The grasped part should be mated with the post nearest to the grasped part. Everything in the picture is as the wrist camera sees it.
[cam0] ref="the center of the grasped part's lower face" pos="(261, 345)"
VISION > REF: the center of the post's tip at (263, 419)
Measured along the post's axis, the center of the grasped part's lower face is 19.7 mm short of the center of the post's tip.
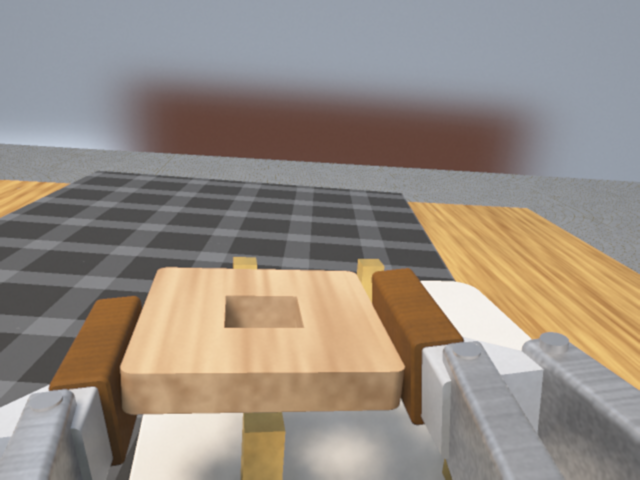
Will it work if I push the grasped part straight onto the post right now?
Yes. It's lined up and straight, so push it straight on.
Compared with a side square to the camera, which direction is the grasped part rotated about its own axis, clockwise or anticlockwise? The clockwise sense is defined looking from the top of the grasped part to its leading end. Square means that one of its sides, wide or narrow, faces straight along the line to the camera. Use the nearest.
Anticlockwise
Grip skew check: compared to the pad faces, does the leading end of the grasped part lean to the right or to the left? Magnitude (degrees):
Left, 7°
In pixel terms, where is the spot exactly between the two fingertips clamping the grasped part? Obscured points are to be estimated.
(261, 318)
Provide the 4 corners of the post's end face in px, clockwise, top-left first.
(243, 408), (281, 407), (285, 431), (244, 432)
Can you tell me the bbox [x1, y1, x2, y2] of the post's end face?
[243, 407, 285, 432]
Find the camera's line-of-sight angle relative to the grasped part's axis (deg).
62°
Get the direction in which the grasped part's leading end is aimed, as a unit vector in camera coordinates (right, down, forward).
[-0.07, 0.95, 0.30]
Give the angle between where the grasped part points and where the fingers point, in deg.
91°
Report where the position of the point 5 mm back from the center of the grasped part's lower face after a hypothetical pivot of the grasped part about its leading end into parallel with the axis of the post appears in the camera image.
(262, 324)
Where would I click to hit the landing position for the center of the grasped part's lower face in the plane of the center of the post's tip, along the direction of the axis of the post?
(257, 420)
